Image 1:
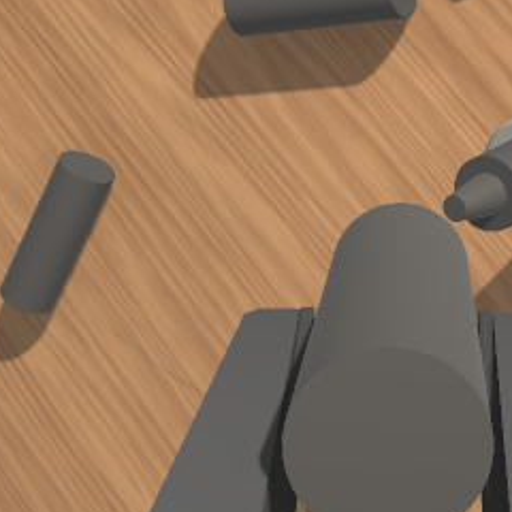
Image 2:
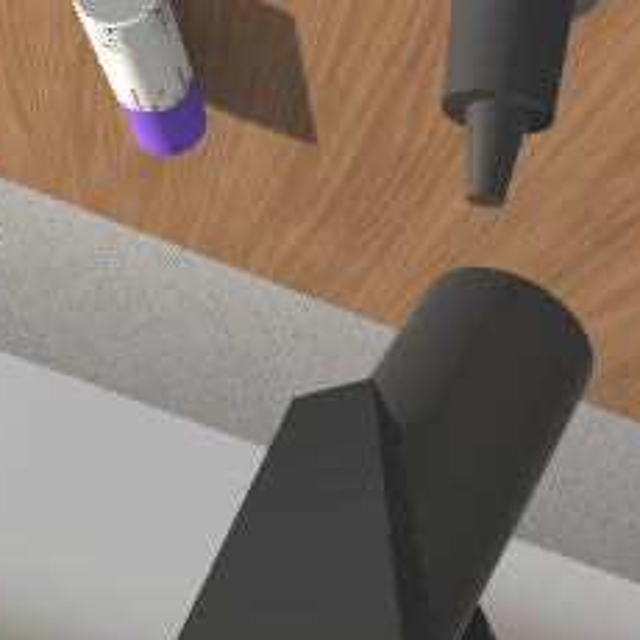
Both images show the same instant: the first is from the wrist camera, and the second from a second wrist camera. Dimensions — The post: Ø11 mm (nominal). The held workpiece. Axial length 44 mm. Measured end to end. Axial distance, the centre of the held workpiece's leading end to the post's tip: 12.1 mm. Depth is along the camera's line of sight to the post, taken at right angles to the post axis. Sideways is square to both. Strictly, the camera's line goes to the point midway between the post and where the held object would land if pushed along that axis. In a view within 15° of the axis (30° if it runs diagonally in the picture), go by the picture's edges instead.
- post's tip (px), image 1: [454, 208]
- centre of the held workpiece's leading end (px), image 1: [400, 268]
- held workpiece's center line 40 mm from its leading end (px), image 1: [389, 423]
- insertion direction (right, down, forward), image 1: [0.52, -0.18, 0.83]
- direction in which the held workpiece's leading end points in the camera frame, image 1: [-0.02, -0.18, 0.98]
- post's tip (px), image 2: [485, 200]
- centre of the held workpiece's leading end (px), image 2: [506, 336]
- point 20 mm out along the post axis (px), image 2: [453, 430]
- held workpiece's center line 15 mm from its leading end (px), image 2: [429, 470]
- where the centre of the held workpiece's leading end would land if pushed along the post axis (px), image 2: [525, 197]
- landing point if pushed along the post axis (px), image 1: [456, 240]
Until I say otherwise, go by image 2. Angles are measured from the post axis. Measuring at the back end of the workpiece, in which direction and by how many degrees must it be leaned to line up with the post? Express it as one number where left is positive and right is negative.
-17°
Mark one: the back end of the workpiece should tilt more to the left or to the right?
right
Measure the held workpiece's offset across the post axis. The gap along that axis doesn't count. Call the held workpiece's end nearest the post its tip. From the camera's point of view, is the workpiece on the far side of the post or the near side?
The near side
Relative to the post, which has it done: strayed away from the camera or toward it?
toward
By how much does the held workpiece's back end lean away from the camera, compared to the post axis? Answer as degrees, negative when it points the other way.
-28
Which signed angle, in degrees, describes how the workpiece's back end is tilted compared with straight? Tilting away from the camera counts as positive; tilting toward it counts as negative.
-28°
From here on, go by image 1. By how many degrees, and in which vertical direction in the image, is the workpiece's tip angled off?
14° up
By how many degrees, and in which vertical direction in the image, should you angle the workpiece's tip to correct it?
14° down
